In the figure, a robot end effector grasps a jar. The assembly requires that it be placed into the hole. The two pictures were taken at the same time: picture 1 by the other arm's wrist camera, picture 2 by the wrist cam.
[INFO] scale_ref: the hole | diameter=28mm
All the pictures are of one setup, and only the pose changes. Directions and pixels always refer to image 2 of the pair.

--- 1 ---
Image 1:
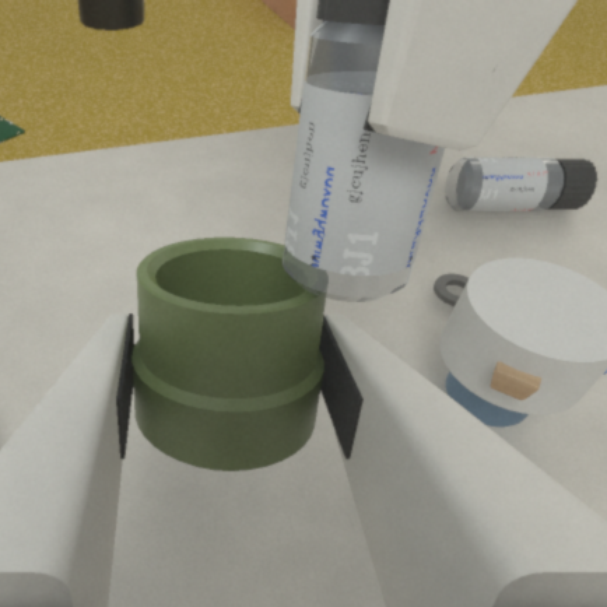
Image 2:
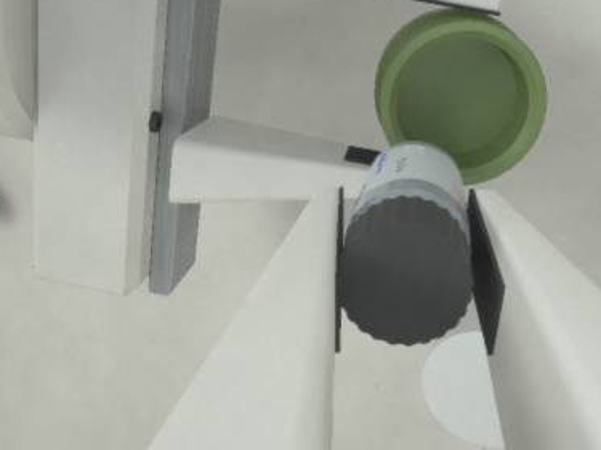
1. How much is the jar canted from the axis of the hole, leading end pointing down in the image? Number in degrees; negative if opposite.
0.5

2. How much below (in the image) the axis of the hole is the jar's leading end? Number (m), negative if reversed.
0.0171
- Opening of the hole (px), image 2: (462, 107)
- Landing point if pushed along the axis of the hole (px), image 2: (413, 184)
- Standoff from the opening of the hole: 0.0011 m

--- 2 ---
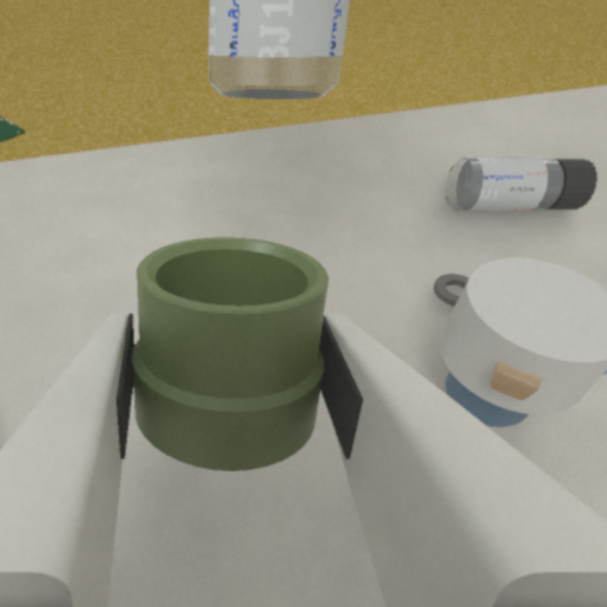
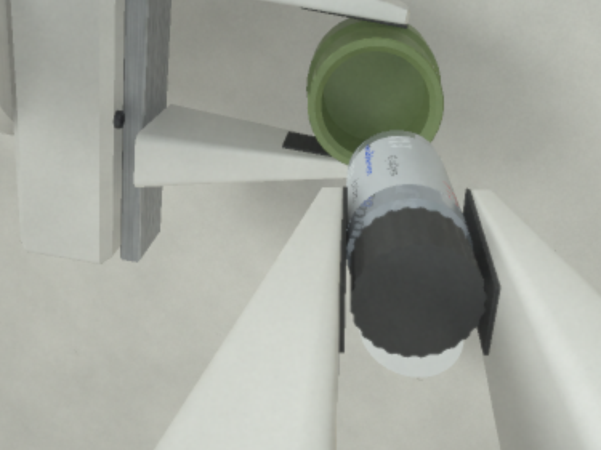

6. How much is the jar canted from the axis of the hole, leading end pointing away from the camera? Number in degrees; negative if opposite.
-0.1

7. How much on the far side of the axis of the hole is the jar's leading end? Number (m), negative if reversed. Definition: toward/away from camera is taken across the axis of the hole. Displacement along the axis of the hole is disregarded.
0.0067
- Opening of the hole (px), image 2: (375, 108)
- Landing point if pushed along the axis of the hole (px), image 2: (388, 131)
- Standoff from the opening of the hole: 0.0290 m

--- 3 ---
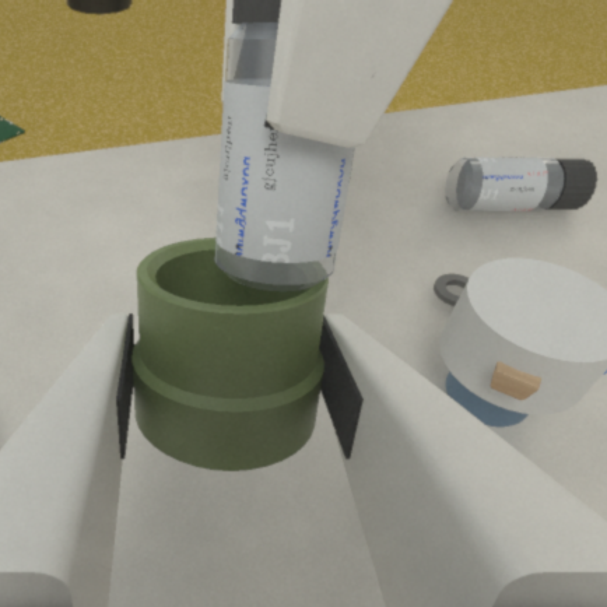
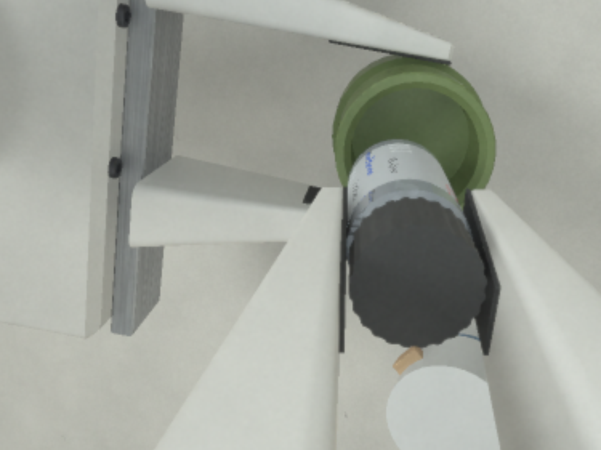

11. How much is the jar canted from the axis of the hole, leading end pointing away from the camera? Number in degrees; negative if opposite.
-1.6

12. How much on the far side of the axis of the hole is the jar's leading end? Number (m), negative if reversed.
0.0053
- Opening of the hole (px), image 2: (415, 154)
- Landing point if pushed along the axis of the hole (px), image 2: (395, 183)
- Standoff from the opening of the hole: 0.0004 m

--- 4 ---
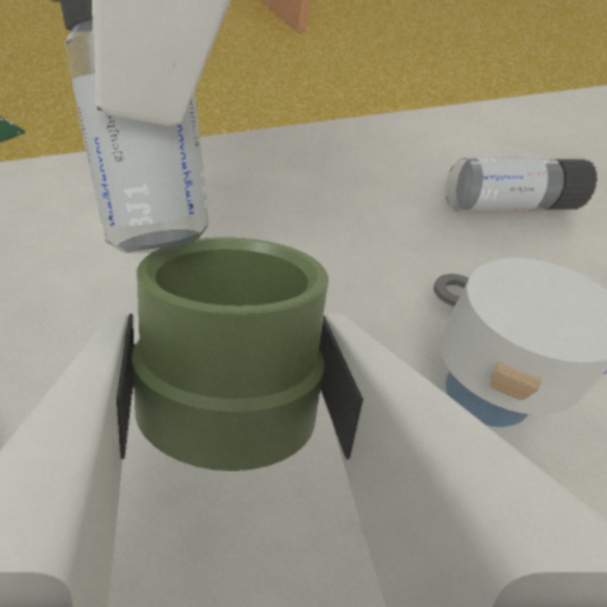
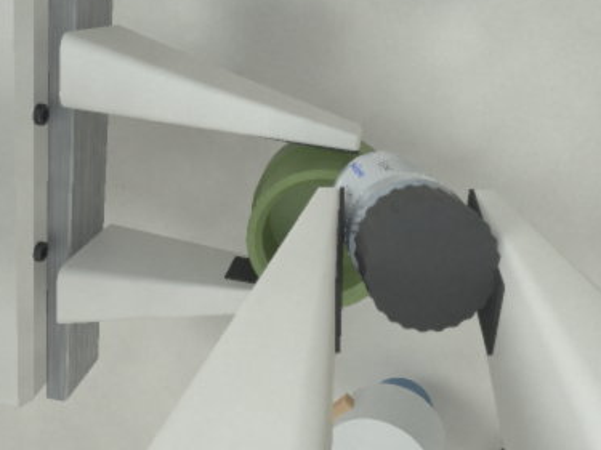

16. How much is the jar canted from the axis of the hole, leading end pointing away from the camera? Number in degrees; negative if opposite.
7.3

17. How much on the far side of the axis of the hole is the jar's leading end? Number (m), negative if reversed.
-0.0119
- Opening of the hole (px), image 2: (322, 243)
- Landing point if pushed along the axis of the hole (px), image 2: (377, 195)
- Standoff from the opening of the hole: 0.0016 m
